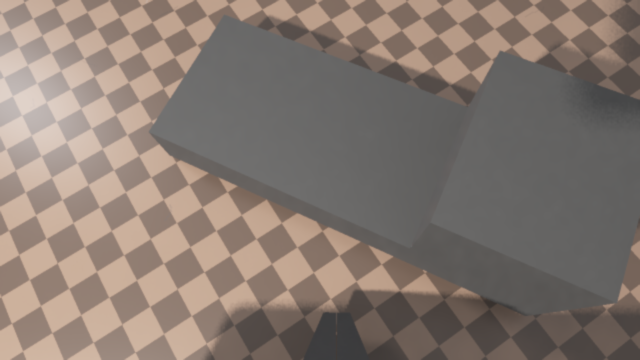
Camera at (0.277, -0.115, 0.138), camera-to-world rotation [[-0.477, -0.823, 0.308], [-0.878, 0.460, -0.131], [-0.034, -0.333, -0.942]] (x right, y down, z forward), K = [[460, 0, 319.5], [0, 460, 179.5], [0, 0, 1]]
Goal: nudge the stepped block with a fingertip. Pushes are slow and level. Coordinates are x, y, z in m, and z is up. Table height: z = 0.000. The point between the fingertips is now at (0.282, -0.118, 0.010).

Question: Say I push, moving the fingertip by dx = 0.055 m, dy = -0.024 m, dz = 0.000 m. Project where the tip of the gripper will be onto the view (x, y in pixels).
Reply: (316, 118)

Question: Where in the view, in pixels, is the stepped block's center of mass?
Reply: (411, 164)

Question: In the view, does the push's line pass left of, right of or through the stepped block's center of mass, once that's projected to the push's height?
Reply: Left of it

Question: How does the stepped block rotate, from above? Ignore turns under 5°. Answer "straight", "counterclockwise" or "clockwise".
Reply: clockwise

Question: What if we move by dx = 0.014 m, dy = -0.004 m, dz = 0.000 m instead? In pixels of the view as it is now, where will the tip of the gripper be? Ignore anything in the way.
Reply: (326, 266)
